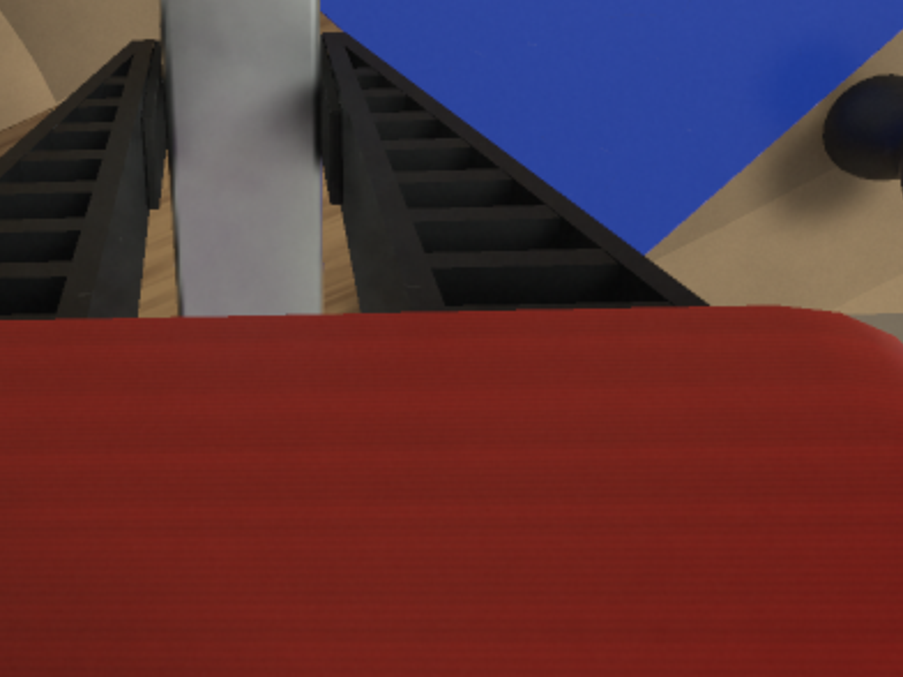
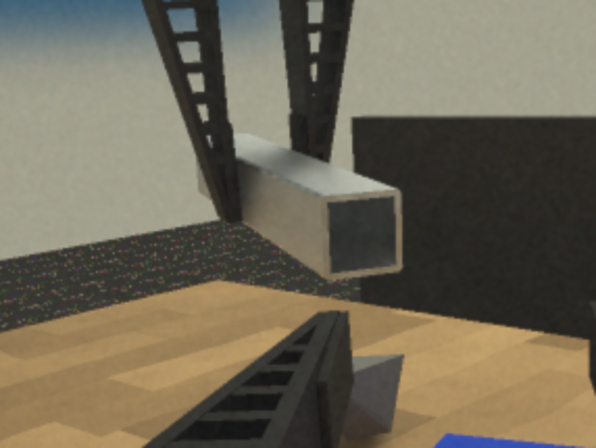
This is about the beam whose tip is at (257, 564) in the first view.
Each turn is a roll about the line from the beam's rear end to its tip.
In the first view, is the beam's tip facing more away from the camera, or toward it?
Away
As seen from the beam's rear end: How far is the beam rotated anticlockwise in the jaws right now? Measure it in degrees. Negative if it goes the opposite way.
2
